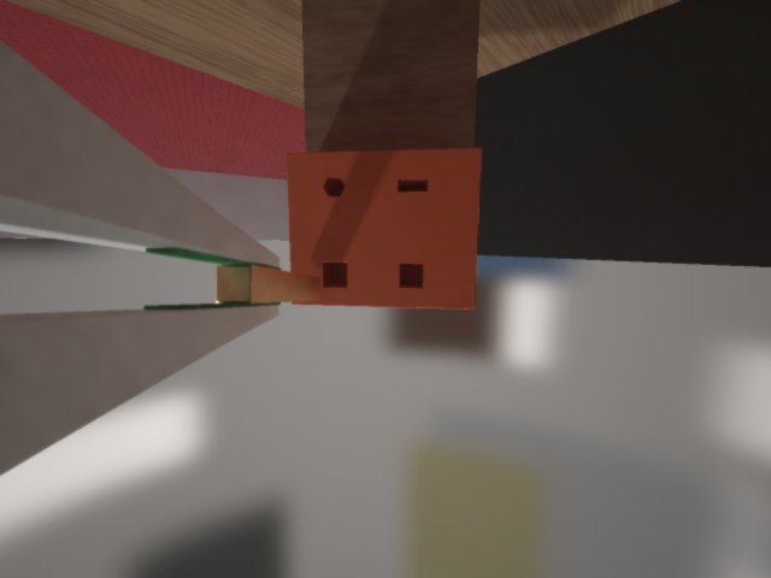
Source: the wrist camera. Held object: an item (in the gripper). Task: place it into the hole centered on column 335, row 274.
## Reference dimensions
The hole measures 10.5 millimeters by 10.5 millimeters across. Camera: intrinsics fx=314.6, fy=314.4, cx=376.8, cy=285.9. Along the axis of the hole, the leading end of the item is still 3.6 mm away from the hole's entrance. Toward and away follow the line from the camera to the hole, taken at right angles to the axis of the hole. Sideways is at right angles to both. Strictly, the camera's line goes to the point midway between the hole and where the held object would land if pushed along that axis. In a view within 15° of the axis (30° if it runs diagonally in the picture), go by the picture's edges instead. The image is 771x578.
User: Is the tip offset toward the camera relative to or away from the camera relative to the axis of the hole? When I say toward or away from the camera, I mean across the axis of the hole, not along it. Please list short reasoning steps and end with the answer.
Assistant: Tip at [309, 289], hole at [335, 274]
Gap along the axis ≈ 3.6 mm
Pushed straight in, it lands at [312, 288]
Its miss has a component of 26.5 px away from the camera
Scale that way ≈ 2.28 px/mm
Offset = 26.5 / 2.28 = 11.6 mm
=> away
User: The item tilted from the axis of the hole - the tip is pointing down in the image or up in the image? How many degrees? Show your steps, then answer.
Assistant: Tip at [309, 289]
50 mm back along its center line: [238, 284]
If it were straight, that would be at [247, 316]
The difference has a component of 33.0 px up in the image
At about 3.89 px/mm, that's 33.0 / 3.89 = 8.5 mm
Its tail end leans asin(8.5 / 50) = 10° that way, so its tip points down in the image
=> 10° down
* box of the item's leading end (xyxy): [299, 278, 319, 299]
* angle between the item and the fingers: 0°
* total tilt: 10°
